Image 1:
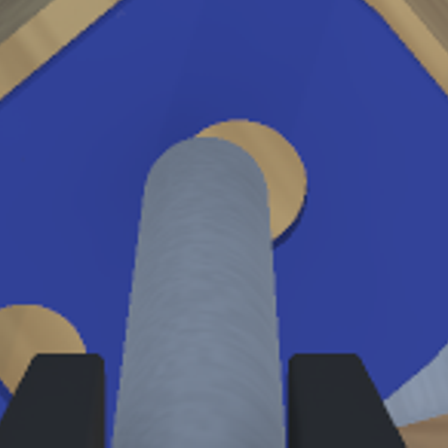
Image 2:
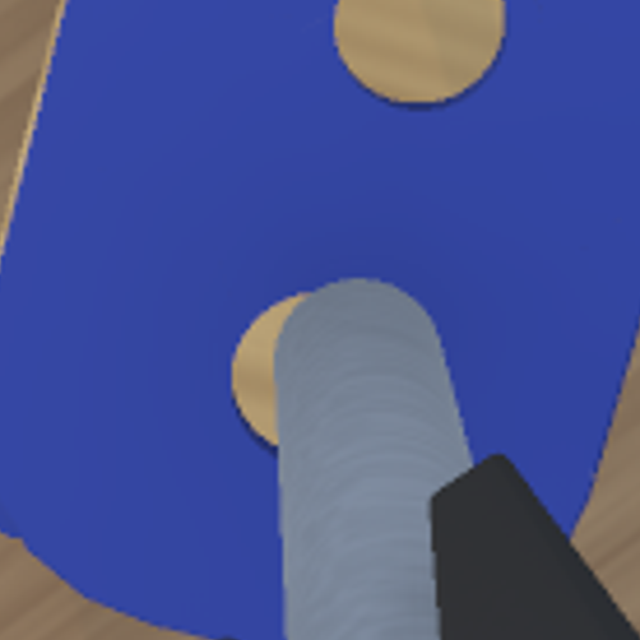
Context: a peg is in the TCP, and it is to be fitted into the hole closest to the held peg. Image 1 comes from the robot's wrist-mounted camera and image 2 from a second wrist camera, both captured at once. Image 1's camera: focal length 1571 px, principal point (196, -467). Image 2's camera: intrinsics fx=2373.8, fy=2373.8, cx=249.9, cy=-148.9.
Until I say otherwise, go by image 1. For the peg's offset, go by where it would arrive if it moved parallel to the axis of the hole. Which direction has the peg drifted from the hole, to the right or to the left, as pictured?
It has drifted to the left.
